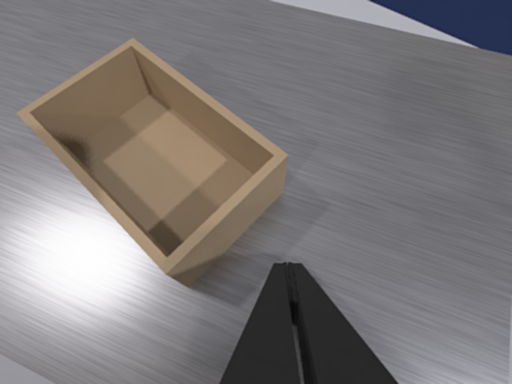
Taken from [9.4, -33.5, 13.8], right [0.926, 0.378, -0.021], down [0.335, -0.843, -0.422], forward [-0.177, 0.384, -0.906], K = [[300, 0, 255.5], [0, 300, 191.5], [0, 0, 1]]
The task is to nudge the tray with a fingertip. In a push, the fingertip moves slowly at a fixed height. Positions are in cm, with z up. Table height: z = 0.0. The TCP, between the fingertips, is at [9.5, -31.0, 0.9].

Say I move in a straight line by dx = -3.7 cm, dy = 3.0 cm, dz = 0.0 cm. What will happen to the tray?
It slides, and turns counterclockwise by about 10° (seen from above).

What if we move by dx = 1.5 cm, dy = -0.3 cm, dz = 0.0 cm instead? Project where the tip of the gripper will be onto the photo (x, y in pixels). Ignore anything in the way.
[320, 293]
